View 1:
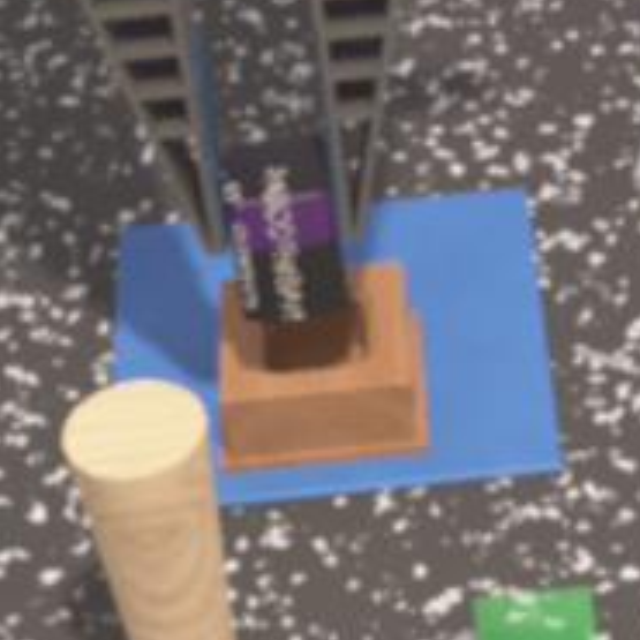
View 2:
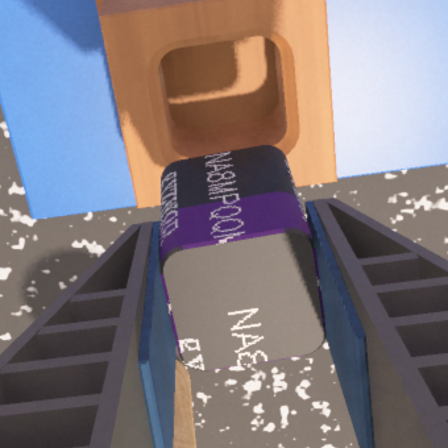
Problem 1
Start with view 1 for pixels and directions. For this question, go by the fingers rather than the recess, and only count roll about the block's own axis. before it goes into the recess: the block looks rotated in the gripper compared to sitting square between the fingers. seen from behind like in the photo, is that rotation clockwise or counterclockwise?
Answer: counterclockwise

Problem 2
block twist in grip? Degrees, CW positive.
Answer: -2°

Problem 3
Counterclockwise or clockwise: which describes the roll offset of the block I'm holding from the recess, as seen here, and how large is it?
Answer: Counterclockwise, 2°.

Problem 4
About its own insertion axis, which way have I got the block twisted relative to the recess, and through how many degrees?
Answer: Counterclockwise, through 2 degrees.

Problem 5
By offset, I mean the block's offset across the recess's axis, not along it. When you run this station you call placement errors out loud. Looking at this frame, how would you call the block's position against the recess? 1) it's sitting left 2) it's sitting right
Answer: 1

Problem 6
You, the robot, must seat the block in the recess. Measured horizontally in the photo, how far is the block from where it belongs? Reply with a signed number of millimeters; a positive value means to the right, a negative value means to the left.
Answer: -2.3 mm

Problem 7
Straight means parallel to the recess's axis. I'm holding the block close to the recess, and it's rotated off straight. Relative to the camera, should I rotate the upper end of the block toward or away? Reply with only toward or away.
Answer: toward

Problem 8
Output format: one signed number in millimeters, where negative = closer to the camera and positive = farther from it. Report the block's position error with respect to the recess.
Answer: -9.7

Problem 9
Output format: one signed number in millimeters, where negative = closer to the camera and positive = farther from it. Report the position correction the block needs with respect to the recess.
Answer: 9.7
